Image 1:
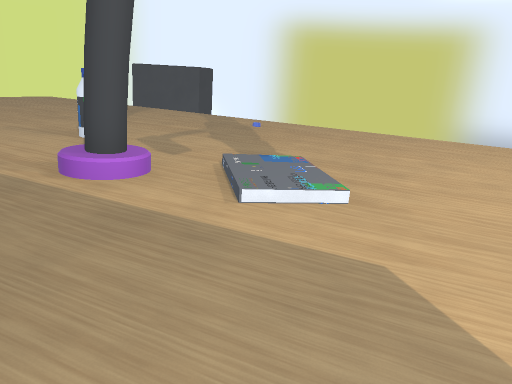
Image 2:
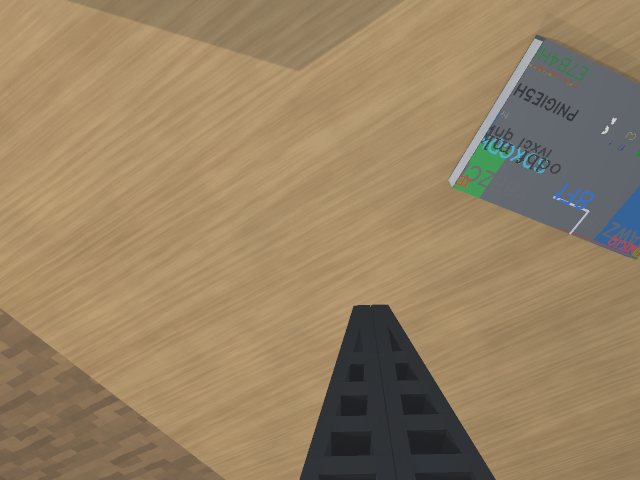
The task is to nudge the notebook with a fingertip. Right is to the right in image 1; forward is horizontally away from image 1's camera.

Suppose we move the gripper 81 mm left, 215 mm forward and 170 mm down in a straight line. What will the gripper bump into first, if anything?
Nothing
